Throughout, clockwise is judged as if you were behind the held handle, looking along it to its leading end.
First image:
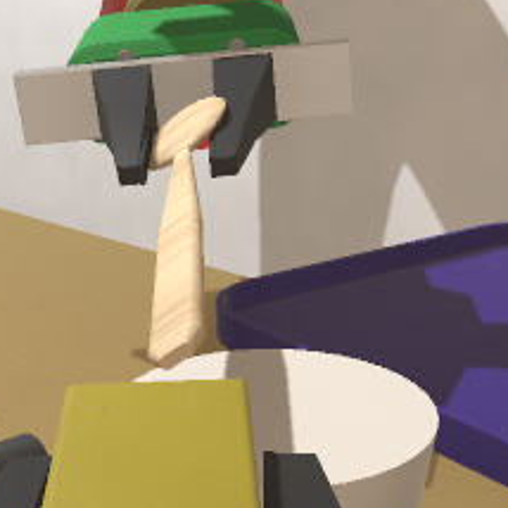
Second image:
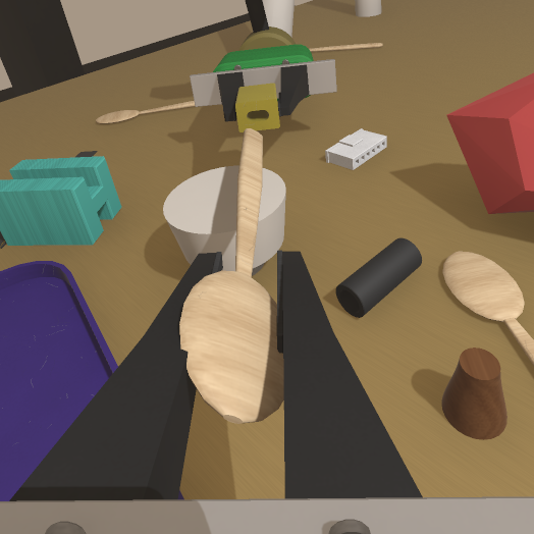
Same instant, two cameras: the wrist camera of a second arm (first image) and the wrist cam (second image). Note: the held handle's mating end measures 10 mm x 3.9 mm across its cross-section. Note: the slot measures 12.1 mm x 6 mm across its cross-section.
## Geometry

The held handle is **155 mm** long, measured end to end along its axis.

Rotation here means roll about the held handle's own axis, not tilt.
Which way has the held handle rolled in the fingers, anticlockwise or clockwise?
Clockwise
